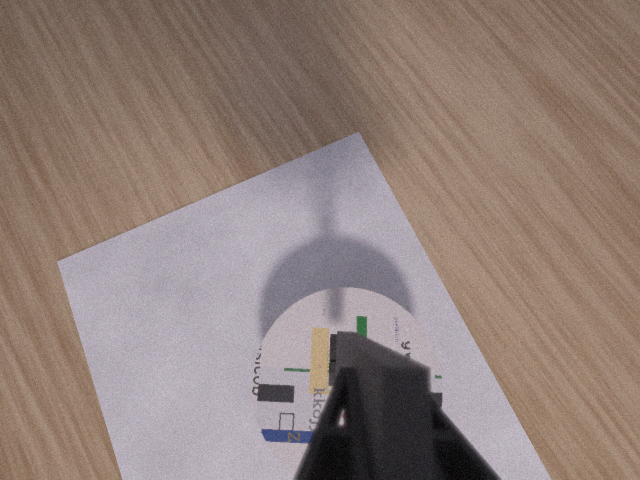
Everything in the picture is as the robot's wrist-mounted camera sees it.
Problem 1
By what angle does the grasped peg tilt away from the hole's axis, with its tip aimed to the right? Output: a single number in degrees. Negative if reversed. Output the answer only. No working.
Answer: -2
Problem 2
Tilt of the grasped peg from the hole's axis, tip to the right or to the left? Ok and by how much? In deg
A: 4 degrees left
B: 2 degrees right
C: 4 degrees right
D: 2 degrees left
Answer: D
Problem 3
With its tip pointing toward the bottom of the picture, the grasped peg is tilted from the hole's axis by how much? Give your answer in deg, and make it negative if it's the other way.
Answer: 0
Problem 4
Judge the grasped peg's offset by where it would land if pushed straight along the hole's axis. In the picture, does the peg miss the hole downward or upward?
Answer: It misses upward in the picture.
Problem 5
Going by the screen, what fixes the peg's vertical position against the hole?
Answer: Bring it lower
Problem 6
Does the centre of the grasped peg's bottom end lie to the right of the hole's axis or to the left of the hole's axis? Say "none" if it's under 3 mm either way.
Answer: none
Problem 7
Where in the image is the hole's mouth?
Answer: (340, 359)
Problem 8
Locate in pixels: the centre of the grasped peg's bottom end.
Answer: (344, 357)
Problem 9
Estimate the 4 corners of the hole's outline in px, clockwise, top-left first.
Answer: (330, 333), (351, 334), (349, 386), (328, 385)
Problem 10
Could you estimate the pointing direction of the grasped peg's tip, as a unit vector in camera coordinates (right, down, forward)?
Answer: [-0.03, 0.21, 0.98]
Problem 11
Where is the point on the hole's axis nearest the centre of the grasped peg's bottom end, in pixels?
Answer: (344, 369)
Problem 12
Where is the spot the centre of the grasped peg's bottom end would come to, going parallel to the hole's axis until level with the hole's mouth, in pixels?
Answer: (340, 350)
